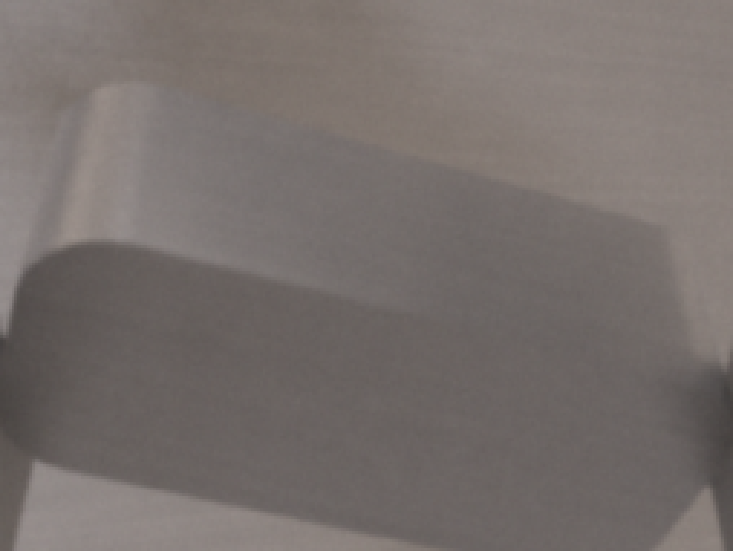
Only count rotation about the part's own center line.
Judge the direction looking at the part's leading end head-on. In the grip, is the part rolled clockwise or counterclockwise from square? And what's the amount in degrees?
19 degrees counterclockwise
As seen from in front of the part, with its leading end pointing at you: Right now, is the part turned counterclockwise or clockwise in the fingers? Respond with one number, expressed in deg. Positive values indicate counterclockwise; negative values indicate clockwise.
+19
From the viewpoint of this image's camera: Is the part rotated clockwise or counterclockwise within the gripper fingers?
clockwise
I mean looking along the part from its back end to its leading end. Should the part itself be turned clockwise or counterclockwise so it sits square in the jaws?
counterclockwise
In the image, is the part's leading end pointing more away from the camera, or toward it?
away
